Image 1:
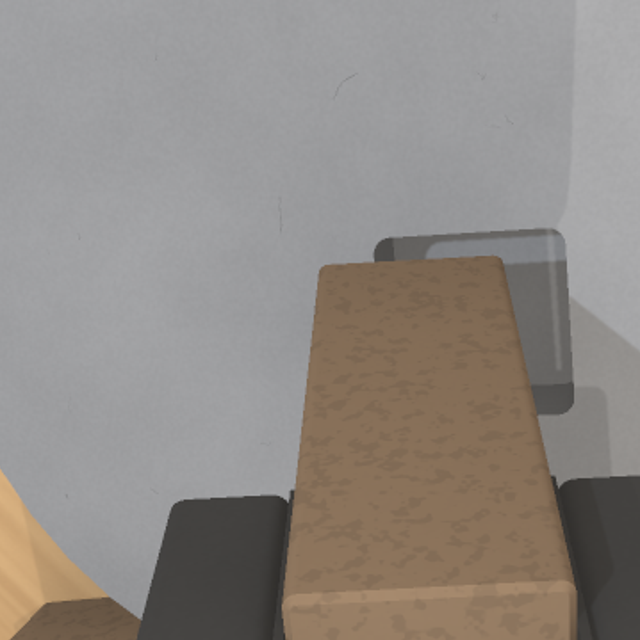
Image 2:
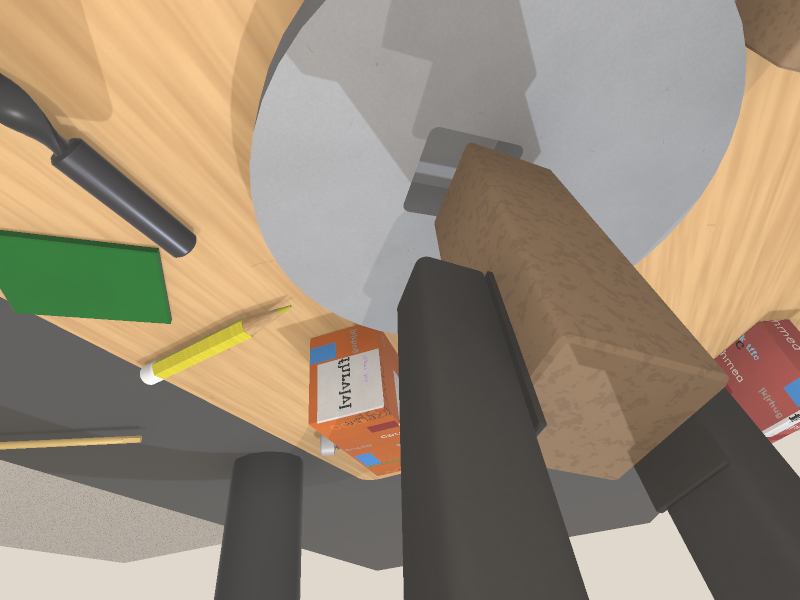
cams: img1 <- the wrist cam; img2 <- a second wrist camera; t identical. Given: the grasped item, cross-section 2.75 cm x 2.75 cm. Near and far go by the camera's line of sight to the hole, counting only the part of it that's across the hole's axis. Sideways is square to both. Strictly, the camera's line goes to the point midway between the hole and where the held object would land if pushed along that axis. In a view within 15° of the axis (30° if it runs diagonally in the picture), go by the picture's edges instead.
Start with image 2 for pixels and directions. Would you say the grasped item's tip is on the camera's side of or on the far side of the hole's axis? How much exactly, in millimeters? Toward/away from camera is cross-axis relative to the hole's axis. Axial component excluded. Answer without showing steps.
5.4 mm to the far side
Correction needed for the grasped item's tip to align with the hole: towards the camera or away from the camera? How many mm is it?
5.4 mm towards
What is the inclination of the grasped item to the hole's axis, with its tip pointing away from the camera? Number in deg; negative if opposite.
15
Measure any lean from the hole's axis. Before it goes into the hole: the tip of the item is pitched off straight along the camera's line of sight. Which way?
Away from the lens
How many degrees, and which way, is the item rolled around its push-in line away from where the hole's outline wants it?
3° clockwise.
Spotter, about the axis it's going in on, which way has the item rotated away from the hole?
Clockwise
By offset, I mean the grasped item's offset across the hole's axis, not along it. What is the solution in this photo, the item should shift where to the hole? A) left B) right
A
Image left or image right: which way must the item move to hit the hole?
Image left
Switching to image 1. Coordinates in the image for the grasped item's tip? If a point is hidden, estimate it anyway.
(414, 341)
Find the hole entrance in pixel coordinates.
(474, 326)
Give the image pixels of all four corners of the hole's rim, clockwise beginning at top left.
(372, 238), (564, 226), (575, 414), (389, 420)
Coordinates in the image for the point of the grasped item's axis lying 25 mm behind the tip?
(419, 419)
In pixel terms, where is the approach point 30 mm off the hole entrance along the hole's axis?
(450, 379)
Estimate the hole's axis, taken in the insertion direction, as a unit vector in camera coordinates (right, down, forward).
[0.16, -0.27, 0.95]
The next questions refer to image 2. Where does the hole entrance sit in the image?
(460, 180)
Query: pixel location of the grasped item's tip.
(490, 198)
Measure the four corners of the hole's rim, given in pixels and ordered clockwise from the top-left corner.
(432, 125), (526, 146), (483, 223), (401, 210)
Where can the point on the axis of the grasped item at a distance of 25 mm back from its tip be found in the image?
(509, 237)
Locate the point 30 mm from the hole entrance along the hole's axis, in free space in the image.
(483, 246)
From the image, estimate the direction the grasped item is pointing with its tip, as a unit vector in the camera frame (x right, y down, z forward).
[-0.02, -0.60, 0.80]
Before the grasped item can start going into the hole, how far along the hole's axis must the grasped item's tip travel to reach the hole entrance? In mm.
7.0 mm
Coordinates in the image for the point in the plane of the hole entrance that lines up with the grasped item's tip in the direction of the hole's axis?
(485, 184)
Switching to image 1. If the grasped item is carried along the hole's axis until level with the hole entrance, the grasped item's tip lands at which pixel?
(421, 330)
